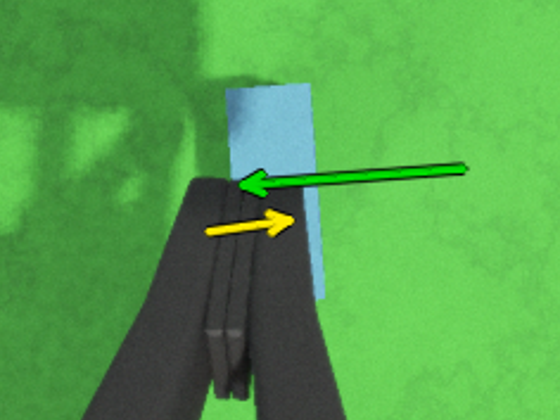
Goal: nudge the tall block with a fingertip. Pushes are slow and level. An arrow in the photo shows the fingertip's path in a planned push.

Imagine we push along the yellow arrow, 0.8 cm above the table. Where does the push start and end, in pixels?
From (209, 231) to (289, 220)

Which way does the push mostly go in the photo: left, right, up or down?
right

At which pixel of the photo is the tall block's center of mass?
(283, 177)

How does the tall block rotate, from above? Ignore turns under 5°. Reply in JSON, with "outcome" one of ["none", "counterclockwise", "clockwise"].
{"outcome": "counterclockwise"}
